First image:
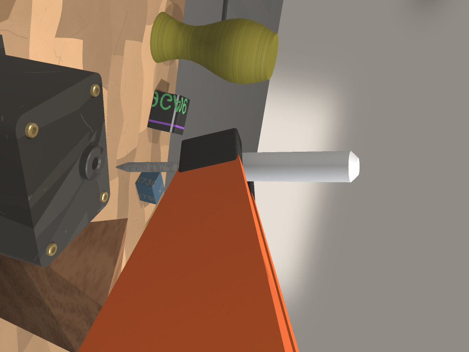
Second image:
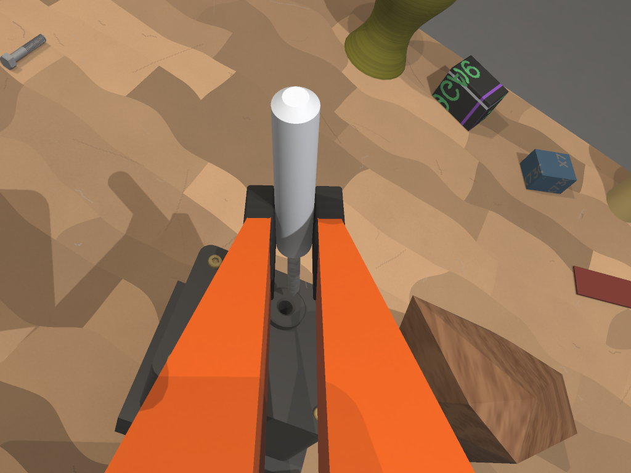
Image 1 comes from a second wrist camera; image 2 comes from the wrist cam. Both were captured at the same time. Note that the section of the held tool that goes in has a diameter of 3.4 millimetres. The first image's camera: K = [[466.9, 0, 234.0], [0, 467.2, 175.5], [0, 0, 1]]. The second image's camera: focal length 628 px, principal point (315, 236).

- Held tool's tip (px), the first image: (116, 167)
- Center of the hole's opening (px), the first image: (96, 163)
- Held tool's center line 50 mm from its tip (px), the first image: (249, 166)
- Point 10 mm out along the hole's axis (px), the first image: (122, 169)
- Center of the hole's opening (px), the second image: (286, 306)
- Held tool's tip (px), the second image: (293, 295)
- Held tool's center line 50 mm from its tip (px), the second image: (294, 199)
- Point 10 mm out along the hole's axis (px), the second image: (295, 293)
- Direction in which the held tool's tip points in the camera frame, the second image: [-0.03, 0.50, 0.86]
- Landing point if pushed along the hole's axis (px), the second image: (286, 304)
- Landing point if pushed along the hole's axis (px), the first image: (97, 162)
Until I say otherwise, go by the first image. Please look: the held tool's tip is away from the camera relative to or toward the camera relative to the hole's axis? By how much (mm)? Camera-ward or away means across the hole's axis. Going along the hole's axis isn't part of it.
Away, 1 mm
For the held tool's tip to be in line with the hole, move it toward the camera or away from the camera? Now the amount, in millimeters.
Toward, 1 mm
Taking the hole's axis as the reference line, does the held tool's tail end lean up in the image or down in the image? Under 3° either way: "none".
Up
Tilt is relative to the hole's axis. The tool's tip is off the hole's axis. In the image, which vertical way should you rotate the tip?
Up
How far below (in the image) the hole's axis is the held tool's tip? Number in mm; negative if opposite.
0
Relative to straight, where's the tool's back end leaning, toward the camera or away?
It's leaning toward the camera.
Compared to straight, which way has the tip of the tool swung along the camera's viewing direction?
Away from the camera
